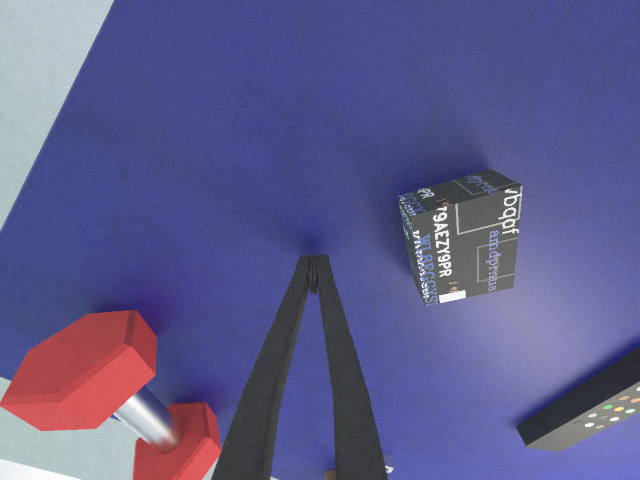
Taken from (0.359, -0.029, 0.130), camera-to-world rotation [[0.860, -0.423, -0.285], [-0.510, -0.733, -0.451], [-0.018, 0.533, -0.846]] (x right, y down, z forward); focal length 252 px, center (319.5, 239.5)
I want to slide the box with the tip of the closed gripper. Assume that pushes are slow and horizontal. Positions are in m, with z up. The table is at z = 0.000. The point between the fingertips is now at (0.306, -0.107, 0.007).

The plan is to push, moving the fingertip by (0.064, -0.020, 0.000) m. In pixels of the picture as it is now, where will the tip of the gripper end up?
(427, 242)

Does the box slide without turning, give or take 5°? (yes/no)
yes
